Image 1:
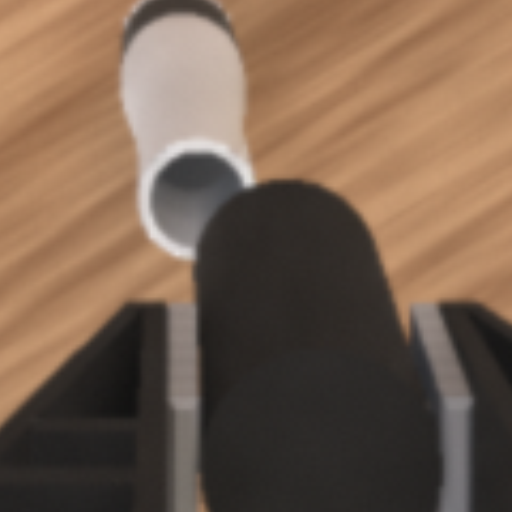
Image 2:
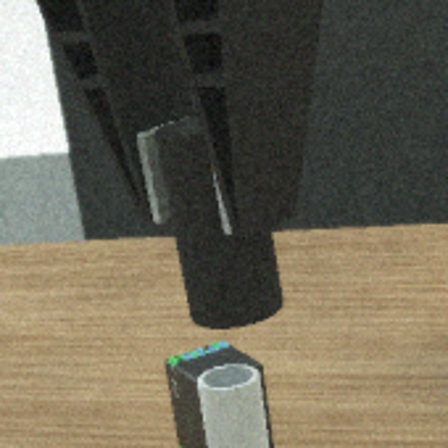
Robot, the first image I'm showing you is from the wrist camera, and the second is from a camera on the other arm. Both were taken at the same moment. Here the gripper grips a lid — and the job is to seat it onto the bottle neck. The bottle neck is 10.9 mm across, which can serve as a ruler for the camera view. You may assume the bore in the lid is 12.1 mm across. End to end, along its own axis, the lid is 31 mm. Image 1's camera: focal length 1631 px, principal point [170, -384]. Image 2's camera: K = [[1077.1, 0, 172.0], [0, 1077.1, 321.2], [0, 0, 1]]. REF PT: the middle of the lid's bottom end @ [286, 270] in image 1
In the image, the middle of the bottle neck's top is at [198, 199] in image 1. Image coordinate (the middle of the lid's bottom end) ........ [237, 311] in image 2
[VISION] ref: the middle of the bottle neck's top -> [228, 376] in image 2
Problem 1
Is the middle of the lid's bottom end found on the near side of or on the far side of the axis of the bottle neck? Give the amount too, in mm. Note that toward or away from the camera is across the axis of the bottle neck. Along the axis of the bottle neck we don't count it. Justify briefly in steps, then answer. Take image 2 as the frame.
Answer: Image 2: leading end at [237, 311], bottle neck at [228, 376]
Image 1: leading end at [286, 270], bottle neck at [198, 199]
Let g be the gap along the axis, d the offset away from image 2's camera, and s the offset to the right in image 2
s ≈ 3.2 mm
In image 2 it looks 10.4 mm out along the axis: 0.92 g + 0.4 d = 10.4
In image 1 it looks 6.4 mm out along the axis: 0.31 g - 0.68 d - 0.66 s = 6.4
Solving: g = 14.0 mm, d = -6.1 mm
Answer: Near side, 6.1 mm

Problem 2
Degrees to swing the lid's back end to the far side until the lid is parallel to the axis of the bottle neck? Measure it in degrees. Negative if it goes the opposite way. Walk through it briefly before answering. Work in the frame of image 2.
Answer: Leading end at [237, 311]
20 mm back along its center line: [215, 194]
If it were straight, that would be at [220, 193]
The difference has a component of 0.1 px to the far side
At about 1.54 px/mm, that's 0.1 / 1.54 = 0.1 mm
Its back end leans asin(0.1 / 20) = 0° that way
Answer: 0
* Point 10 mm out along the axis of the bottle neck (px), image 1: [203, 238]
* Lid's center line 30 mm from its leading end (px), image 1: [319, 459]
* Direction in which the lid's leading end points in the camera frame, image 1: [0.00, 0.00, 1.00]
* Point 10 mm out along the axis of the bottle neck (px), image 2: [220, 323]
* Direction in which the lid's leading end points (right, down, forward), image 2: [0.19, 0.92, 0.34]
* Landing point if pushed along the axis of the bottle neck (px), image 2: [248, 388]
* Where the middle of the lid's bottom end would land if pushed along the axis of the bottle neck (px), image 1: [271, 213]
